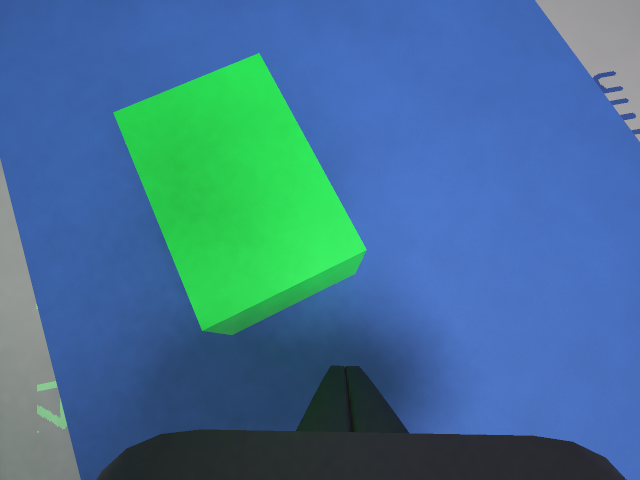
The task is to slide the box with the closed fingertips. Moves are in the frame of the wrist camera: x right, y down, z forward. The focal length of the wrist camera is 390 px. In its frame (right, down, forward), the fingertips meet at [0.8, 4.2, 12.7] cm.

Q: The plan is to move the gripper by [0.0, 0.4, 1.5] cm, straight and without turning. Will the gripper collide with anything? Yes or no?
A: No

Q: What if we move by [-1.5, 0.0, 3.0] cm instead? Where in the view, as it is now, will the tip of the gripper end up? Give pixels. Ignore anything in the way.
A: [302, 345]

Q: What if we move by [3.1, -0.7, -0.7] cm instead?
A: [448, 354]
